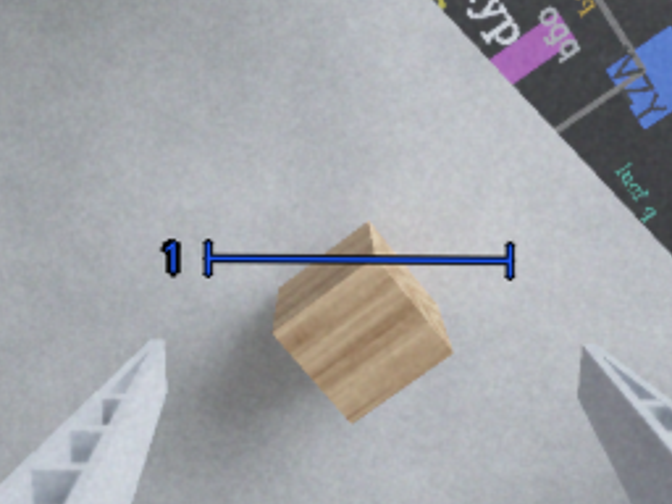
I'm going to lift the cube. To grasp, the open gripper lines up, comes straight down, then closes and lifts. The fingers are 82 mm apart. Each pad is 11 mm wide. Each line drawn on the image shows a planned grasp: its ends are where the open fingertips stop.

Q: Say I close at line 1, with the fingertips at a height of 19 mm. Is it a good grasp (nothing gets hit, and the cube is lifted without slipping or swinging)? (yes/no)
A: no
